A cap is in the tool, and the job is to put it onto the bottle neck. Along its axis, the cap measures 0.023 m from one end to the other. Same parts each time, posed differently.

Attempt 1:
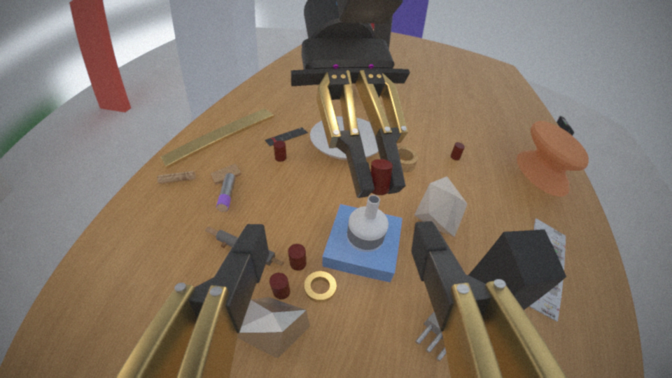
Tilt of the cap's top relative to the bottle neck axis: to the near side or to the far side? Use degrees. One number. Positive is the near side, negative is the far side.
-10
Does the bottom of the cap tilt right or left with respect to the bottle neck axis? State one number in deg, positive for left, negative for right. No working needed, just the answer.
-4
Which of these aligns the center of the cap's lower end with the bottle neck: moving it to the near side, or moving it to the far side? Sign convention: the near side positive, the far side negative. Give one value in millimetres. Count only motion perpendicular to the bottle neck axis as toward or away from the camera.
0.7
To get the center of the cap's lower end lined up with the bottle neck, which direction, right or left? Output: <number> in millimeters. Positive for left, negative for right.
2.0

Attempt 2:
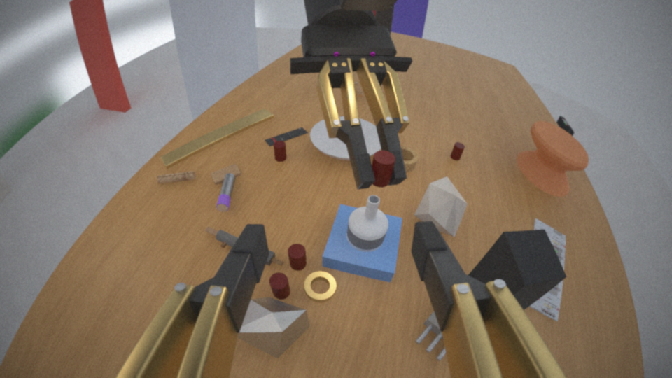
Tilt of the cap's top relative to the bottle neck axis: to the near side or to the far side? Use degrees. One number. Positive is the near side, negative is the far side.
0
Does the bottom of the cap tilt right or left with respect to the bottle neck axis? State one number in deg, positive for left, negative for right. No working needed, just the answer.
0
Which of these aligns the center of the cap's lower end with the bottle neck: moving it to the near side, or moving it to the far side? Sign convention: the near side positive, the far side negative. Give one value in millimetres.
2.9
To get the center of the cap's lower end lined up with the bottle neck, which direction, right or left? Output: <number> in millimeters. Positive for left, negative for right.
1.0

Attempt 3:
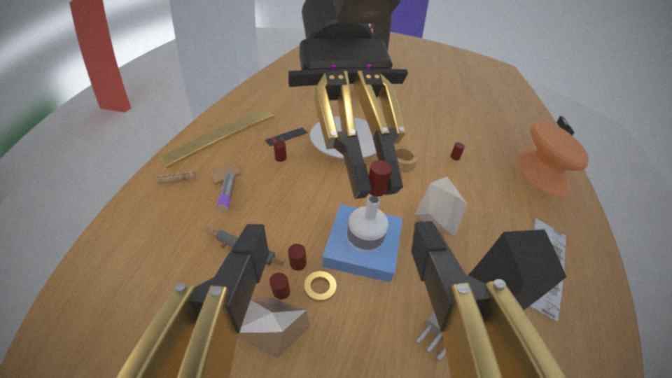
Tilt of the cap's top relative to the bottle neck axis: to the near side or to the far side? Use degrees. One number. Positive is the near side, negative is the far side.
0
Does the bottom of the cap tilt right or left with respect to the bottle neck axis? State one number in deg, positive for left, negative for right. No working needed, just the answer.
0
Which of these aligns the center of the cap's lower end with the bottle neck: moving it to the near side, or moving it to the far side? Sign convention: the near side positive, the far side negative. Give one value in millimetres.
-0.4
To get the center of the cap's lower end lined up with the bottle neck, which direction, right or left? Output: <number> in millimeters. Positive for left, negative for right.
0.1

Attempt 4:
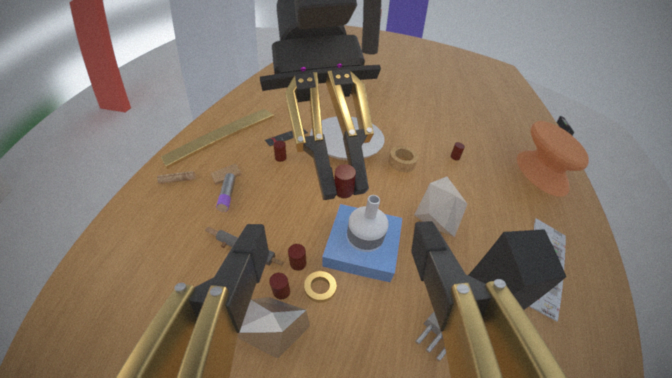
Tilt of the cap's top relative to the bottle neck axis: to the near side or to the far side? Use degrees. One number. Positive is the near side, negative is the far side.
6
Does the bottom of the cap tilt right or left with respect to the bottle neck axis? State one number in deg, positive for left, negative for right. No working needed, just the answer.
-2
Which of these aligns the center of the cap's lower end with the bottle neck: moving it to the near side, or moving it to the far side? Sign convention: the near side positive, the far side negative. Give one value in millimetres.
2.3
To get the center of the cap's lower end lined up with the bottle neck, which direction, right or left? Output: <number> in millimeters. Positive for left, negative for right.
-25.3

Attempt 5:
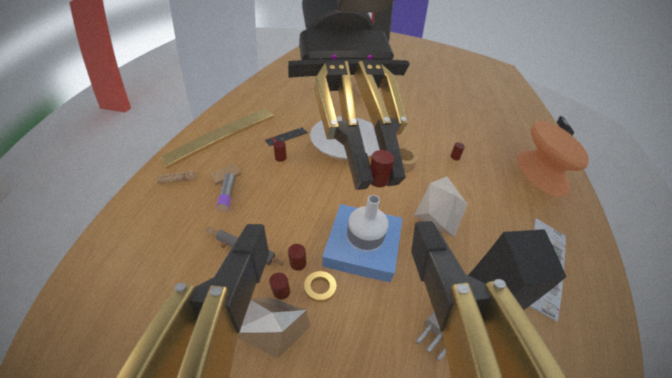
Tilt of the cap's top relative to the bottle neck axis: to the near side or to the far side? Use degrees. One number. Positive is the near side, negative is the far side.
0
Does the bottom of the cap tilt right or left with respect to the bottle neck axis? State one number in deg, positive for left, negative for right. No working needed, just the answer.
0
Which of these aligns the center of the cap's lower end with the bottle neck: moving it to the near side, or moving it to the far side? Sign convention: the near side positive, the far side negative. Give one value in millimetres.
0.0
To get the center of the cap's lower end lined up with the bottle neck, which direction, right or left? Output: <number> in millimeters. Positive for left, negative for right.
0.0

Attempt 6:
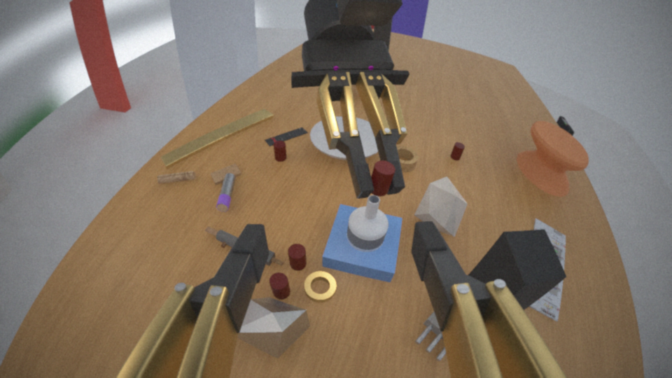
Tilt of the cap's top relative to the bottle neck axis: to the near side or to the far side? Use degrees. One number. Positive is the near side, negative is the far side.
-2
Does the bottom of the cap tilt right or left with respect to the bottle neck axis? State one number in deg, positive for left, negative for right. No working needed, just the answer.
4
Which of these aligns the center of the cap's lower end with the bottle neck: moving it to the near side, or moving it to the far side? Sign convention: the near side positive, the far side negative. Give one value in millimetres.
2.0
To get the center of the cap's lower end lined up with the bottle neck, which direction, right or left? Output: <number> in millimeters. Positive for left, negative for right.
1.4

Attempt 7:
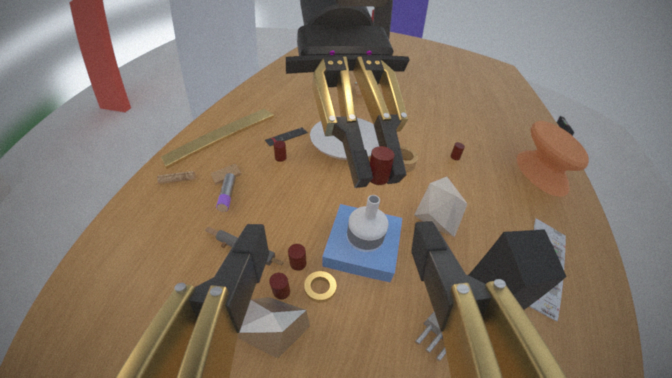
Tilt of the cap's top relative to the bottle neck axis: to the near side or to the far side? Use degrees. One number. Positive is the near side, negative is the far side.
0
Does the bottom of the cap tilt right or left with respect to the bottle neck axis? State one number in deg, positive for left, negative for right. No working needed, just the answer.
0
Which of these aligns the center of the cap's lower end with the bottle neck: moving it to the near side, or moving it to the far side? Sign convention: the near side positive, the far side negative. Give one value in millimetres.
-4.0
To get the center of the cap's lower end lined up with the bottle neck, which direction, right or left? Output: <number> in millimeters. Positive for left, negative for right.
-0.6

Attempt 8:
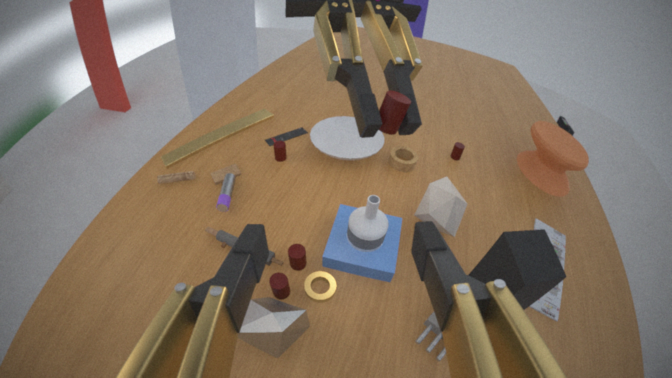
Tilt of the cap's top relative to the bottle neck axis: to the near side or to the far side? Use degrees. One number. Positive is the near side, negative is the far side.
-5
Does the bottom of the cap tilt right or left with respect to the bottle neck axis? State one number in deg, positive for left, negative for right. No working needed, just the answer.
12
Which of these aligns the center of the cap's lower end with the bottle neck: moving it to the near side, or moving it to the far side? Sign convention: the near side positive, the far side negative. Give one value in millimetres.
-3.1
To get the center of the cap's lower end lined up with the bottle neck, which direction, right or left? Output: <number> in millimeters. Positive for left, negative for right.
-2.5
